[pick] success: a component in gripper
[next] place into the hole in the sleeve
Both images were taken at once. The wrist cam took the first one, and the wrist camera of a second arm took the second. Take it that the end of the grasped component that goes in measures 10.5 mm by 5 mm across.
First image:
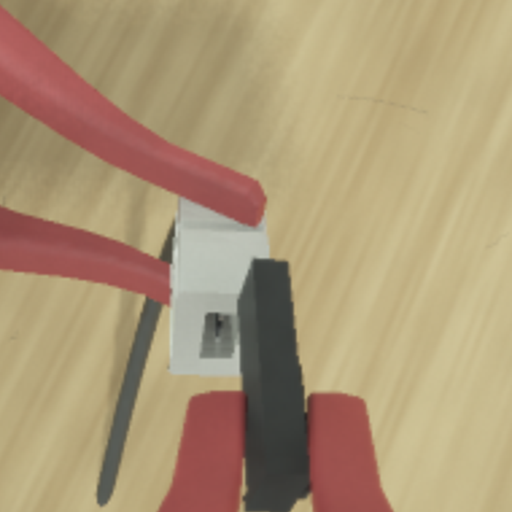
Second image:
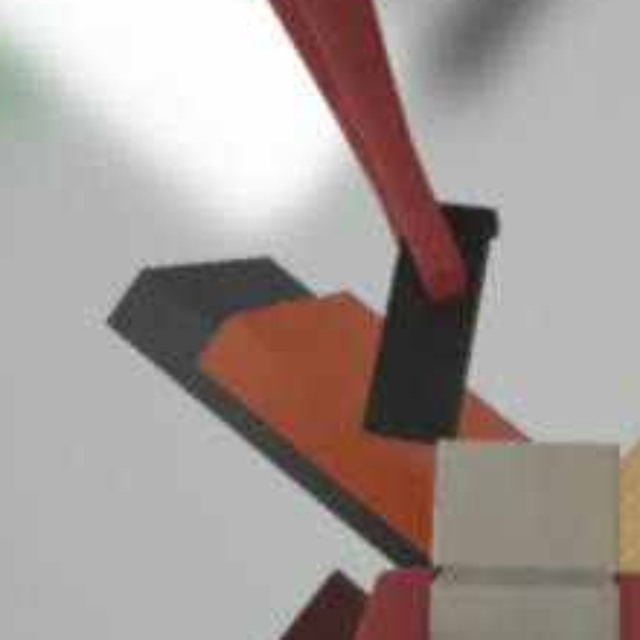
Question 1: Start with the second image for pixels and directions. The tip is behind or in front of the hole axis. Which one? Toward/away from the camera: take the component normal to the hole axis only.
Behind

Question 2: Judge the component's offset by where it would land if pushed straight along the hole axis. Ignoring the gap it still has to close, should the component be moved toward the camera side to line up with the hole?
Yes

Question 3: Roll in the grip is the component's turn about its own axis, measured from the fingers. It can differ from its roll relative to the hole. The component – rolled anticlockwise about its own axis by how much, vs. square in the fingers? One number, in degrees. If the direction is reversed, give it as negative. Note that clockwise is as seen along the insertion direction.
-13

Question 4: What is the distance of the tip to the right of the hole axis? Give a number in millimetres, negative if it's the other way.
-13.9

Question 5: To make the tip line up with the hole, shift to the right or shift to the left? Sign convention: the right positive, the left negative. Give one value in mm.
13.9

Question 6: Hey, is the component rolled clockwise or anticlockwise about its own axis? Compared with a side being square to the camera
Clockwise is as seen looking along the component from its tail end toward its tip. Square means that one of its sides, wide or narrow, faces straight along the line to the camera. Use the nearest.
Clockwise

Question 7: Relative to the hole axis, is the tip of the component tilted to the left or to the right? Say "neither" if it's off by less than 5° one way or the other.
Left
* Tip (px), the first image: [262, 279]
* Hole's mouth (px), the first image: [219, 336]
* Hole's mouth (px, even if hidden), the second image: [528, 448]
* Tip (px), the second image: [408, 440]
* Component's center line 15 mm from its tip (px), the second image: [431, 320]
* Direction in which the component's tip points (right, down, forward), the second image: [-0.15, 0.95, -0.27]
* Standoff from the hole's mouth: 1.3 mm
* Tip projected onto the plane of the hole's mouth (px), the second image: [407, 450]
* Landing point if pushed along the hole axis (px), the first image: [261, 273]

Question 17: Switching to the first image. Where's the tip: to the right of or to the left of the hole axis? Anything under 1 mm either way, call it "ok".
Right

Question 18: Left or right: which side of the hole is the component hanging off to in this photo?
right
